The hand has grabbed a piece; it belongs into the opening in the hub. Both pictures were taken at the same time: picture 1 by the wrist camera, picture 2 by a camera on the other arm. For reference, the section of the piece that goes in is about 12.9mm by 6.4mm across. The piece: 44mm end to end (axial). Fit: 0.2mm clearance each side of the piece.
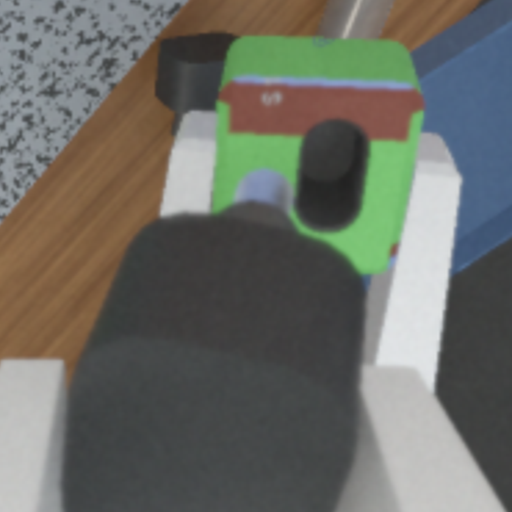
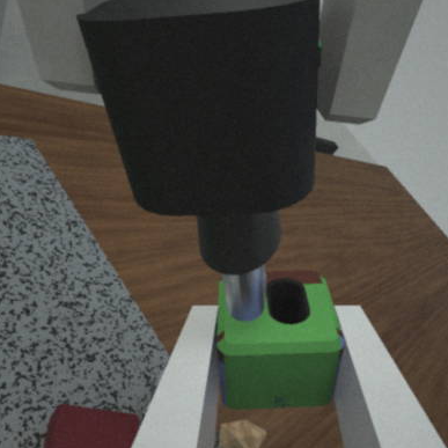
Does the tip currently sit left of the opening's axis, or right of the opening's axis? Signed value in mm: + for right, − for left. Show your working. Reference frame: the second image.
Tip at (248, 296), opening at (287, 299)
Gap along the axis ≈ 3.7 mm
Pushed straight in, it lands at (248, 312)
Its miss has a component of 38.5 px left
Scale that way ≈ 5.21 px/mm
Offset = 38.5 / 5.21 = 7.4 mm
Answer: -7.4
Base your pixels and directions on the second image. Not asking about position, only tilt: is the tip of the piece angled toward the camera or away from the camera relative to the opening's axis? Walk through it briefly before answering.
If it were straight, the piece would be seen about 51° from end-on
It's seen about 47° from end-on
Its tail end leans 51 - 47 = 4° toward the camera, so its tip points away from the camera
Answer: away
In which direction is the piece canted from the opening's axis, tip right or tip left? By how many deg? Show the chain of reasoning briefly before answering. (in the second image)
Tip at (248, 296)
30 mm back along its center line: (227, 128)
If it were straight, that would be at (246, 121)
The difference has a component of 17.2 px left
At about 7.58 px/mm, that's 17.2 / 7.58 = 2.3 mm
Its tail end leans asin(2.3 / 30) = 4° that way, so its tip points right
Answer: right, 4 degrees
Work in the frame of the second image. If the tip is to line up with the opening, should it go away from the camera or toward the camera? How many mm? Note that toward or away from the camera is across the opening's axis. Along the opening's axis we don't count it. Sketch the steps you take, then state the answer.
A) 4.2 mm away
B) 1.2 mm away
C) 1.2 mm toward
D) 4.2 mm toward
The second image: tip at (248, 296), opening at (287, 299)
The first image: tip at (260, 216), opening at (331, 178)
Let g be the gap along the axis, d the offset away from the second image's camera, and s the offset to the right in the second image
s ≈ -7.4 mm
In the second image it looks 0.0 mm out along the axis: 0.78 g + 0.63 d + 0.04 s = 0.0
In the first image it looks 3.5 mm out along the axis: 0.41 g - 0.88 d + 0.24 s = 3.5
Solving: g = 3.8 mm, d = -4.2 mm
Answer: A
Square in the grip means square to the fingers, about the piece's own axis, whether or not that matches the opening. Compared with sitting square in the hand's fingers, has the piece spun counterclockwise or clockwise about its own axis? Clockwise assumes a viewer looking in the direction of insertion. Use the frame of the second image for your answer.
clockwise
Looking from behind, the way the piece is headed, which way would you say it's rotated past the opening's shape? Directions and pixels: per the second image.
Clockwise.
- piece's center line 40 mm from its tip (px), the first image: (201, 460)
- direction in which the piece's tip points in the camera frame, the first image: [0.24, -0.61, 0.76]
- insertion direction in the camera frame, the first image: [0.16, -0.56, 0.81]
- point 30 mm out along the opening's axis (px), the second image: (298, 141)
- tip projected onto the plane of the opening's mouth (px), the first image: (261, 202)
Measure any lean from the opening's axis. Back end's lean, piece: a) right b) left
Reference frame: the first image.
b
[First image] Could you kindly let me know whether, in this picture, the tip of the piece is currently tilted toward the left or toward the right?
The tip is tilted toward the right.
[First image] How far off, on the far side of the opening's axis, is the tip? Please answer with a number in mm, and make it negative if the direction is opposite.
2.8
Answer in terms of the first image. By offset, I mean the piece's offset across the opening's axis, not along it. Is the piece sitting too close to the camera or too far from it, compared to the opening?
Too far
